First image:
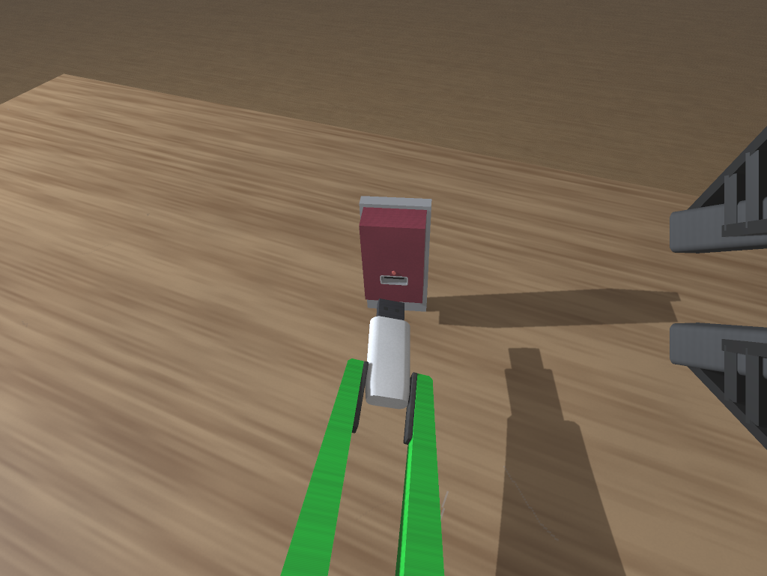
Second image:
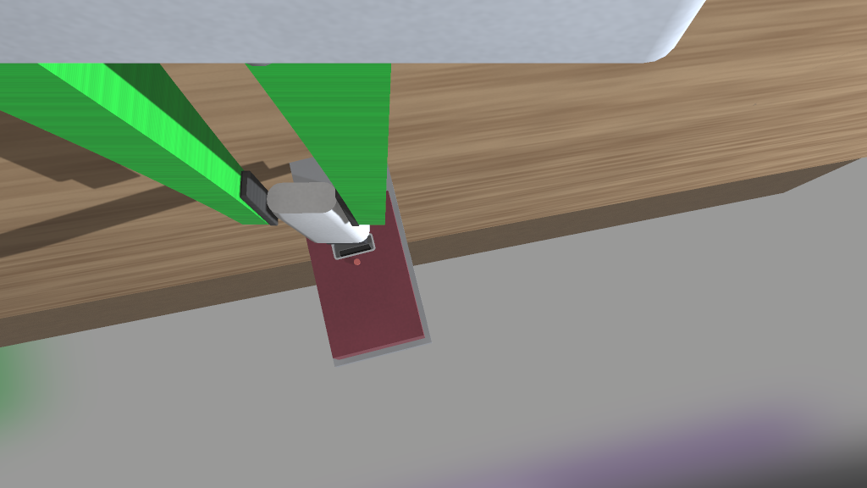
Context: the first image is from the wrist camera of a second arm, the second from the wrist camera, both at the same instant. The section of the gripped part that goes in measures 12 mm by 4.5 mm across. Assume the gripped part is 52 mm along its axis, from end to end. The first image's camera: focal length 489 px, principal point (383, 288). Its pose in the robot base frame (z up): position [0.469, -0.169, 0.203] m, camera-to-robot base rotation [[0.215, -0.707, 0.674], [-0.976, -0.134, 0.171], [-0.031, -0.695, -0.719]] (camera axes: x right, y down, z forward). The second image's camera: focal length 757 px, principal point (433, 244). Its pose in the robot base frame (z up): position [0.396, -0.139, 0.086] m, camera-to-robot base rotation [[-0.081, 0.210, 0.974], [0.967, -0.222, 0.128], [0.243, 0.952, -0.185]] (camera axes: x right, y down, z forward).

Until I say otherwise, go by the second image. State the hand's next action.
Swing the gripped part's back end 4° right, pivoting on its tip. Twist it 15° counterclockwise, as seen from its back end. Then slide it straight in.
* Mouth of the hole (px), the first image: (394, 280)
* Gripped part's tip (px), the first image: (390, 303)
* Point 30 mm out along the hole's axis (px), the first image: (387, 328)
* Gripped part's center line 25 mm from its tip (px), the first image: (389, 347)
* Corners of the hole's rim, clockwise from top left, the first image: (381, 276), (406, 277), (406, 284), (381, 283)
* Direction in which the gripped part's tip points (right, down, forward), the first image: [0.04, -0.72, 0.70]
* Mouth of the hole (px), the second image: (353, 246)
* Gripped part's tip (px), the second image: (347, 236)
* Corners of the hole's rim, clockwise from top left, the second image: (332, 243), (370, 234), (373, 248), (336, 258)
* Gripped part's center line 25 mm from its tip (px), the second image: (328, 220)
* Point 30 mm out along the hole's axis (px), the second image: (340, 226)
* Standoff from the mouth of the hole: 15 mm
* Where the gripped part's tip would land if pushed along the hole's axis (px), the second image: (353, 246)
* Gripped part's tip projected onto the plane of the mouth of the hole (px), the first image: (394, 280)
